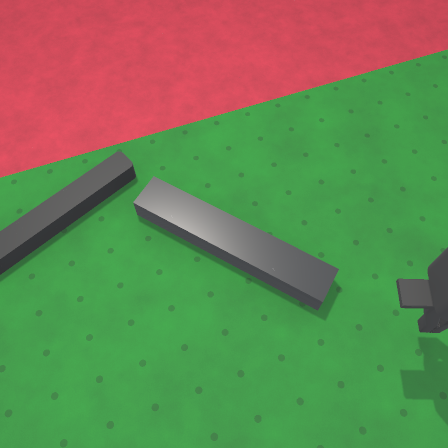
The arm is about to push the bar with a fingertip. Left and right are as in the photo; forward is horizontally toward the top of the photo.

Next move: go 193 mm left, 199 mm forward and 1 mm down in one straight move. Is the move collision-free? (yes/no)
yes
